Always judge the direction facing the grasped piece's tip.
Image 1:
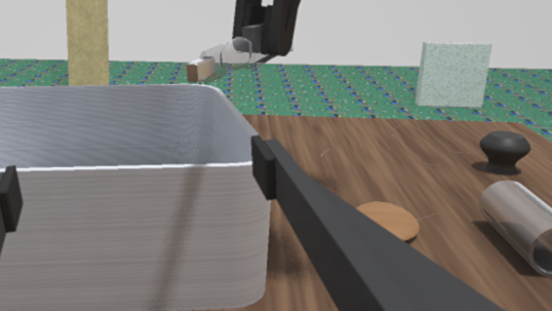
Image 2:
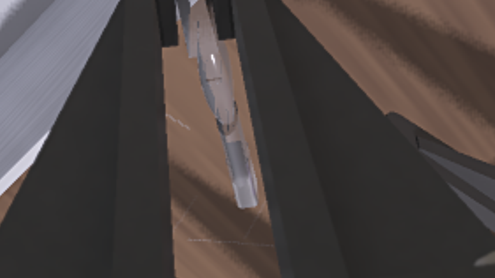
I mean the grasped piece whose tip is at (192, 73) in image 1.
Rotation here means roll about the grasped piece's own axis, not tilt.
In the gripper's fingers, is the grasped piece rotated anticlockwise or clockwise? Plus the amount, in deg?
Anticlockwise, 5°
